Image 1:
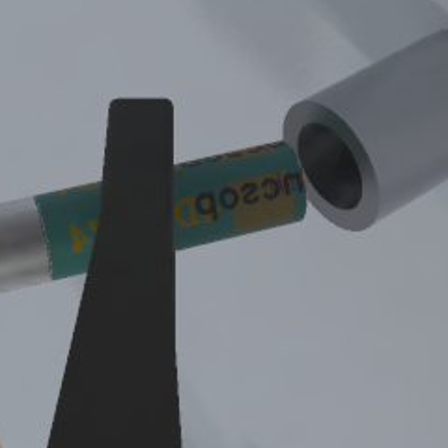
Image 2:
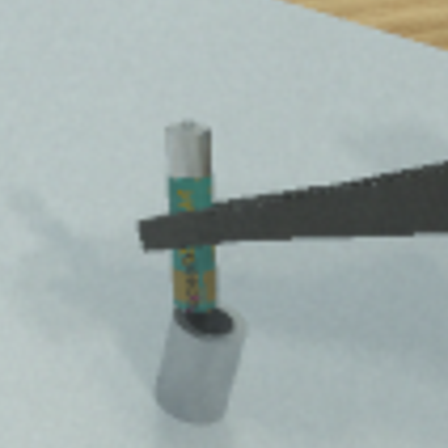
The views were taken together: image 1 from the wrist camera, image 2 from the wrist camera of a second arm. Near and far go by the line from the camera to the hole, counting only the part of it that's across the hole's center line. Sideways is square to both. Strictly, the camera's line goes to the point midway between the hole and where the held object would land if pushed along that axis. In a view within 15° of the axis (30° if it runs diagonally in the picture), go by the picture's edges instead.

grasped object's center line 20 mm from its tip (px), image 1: (142, 215)
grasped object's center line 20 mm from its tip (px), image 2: (191, 224)
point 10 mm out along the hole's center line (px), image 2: (218, 286)
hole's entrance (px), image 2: (209, 319)

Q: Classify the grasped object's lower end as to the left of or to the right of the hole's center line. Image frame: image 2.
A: left

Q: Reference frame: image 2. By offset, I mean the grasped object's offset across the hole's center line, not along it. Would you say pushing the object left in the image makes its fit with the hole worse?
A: Yes
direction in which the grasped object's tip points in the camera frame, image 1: [0.95, -0.18, 0.24]
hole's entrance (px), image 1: (329, 166)
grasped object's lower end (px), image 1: (293, 180)
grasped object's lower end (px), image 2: (195, 304)
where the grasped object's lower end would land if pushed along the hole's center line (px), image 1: (312, 169)

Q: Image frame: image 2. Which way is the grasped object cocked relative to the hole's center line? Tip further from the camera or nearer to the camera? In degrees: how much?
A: 13 degrees nearer
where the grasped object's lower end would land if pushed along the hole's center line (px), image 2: (193, 314)
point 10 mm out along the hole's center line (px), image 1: (268, 200)

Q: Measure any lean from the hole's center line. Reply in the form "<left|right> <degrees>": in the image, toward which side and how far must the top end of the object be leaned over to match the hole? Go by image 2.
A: right 15
